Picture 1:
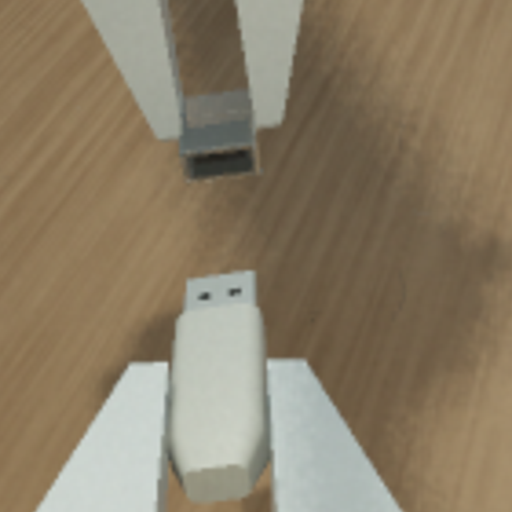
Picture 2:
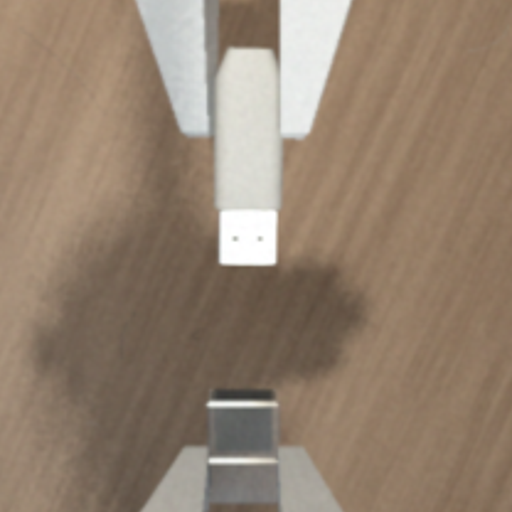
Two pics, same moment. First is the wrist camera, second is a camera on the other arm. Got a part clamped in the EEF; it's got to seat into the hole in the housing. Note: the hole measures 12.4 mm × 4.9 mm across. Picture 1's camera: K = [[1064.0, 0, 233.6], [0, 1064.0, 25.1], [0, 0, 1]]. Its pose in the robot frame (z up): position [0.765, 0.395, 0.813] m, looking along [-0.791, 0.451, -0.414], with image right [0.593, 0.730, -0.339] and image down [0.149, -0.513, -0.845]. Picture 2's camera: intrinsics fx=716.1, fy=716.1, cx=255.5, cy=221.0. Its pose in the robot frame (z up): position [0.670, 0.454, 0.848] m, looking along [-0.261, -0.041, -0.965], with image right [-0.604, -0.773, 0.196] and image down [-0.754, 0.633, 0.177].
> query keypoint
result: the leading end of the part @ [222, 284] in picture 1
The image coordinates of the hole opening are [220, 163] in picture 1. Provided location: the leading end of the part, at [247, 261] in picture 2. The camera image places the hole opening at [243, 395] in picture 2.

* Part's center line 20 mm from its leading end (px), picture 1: [220, 361]
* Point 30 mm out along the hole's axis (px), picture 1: [220, 254]
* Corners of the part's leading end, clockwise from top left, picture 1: [186, 279], [254, 269], [258, 290], [191, 300]
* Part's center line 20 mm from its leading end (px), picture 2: [248, 170]
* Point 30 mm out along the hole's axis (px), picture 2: [243, 261]
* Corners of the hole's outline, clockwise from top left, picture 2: [215, 390], [272, 390], [272, 400], [214, 400]
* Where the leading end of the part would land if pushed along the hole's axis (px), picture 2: [247, 379]
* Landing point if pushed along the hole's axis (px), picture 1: [222, 198]
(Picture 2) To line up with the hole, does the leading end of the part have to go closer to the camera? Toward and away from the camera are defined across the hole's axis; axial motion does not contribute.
Yes
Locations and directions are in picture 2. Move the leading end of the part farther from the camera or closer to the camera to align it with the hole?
Closer
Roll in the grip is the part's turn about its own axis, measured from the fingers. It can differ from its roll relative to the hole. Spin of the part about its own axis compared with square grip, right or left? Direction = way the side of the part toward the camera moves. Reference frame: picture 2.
Right
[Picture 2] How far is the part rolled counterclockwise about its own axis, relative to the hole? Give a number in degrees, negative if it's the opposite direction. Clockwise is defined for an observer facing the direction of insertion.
2
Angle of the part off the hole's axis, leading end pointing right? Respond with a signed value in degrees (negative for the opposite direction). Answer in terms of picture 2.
-1
